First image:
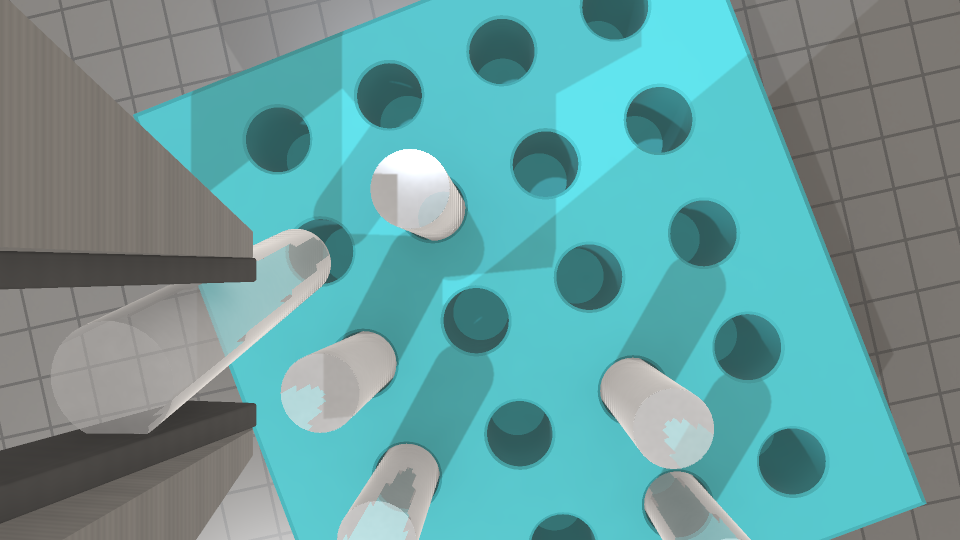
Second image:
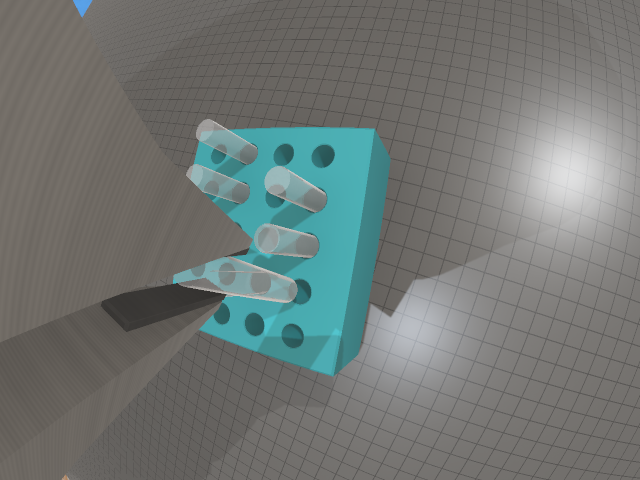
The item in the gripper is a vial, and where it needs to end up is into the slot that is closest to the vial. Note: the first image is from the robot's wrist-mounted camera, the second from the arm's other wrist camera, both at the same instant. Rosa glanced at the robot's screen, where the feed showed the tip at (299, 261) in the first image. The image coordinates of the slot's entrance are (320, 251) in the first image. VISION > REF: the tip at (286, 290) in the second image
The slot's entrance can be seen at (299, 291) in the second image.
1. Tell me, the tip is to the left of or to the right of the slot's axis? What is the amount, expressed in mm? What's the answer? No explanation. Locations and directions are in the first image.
0 mm
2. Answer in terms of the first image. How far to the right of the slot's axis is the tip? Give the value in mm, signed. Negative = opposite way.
0
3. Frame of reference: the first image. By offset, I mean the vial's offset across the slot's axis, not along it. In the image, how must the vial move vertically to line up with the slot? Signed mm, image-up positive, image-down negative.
+1 mm
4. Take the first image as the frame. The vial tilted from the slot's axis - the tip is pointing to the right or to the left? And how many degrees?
1 deg right
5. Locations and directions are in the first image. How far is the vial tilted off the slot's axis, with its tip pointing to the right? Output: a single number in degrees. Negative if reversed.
1
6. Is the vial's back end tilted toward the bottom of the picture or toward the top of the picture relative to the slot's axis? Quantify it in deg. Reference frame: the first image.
10 deg down
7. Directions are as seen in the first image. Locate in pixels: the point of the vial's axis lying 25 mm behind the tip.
(235, 302)
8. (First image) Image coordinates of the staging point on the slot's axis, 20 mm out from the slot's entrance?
(283, 247)
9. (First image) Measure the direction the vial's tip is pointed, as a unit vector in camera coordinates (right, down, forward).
[0.04, -0.17, 0.98]
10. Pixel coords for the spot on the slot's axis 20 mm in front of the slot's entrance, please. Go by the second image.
(271, 295)
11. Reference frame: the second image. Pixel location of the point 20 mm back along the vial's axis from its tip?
(259, 283)
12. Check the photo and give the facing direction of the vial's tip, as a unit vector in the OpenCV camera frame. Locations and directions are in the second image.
[0.27, 0.23, 0.93]
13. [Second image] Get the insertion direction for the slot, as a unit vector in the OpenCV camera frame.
[0.37, 0.09, 0.92]
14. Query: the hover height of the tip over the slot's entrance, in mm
12
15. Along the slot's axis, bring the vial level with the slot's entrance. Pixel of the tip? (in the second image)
(301, 288)
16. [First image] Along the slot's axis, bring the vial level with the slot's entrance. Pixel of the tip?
(319, 262)
